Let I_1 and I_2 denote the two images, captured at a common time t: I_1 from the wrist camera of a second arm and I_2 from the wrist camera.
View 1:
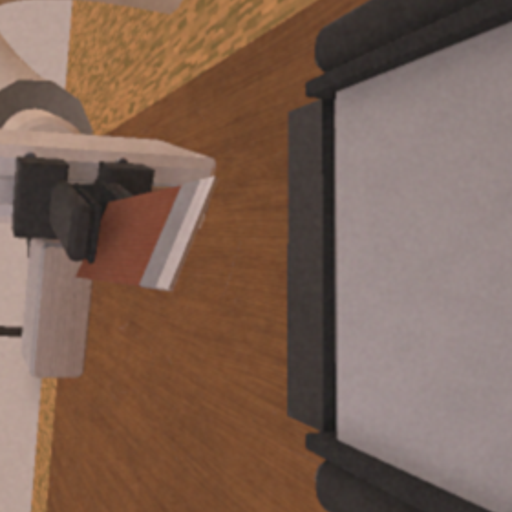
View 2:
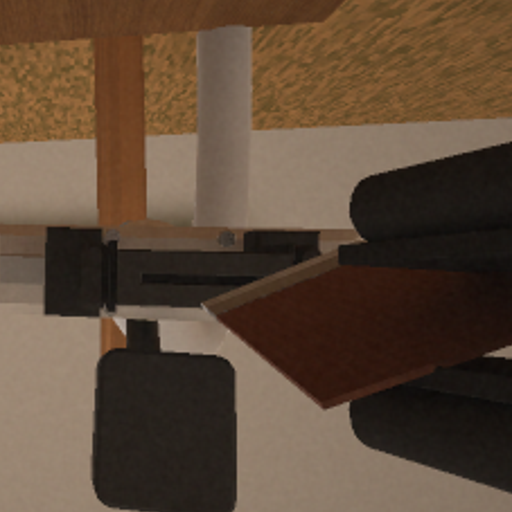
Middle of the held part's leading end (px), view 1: (194, 232)
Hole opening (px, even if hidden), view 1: (327, 262)
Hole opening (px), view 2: (202, 279)
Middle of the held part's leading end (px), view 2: (279, 275)
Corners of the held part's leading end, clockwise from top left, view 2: (200, 303), (358, 240), (361, 246), (203, 309)
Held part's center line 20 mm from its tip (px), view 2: (339, 294)
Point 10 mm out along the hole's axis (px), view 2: (213, 281)
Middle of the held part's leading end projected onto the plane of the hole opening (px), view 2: (228, 271)
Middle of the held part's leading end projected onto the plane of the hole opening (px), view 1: (339, 220)
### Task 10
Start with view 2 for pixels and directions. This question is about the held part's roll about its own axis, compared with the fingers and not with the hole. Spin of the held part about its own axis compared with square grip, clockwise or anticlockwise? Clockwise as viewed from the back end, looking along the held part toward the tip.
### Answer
Anticlockwise
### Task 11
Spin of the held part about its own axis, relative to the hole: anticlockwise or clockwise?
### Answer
Anticlockwise
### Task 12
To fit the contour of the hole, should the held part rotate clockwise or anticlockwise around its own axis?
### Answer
Clockwise
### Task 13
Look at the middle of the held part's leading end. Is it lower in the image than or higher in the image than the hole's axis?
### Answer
Higher
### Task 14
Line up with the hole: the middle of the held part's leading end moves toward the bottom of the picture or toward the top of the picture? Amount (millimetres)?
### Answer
Down, 1.7 mm
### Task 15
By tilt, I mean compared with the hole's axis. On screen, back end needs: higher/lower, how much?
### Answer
Higher, 5°
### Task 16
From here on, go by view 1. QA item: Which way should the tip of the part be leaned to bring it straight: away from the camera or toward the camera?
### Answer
The tip should be leaned 5° toward the camera.
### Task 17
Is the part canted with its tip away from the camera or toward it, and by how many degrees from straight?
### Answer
Tip away from the camera, 5°
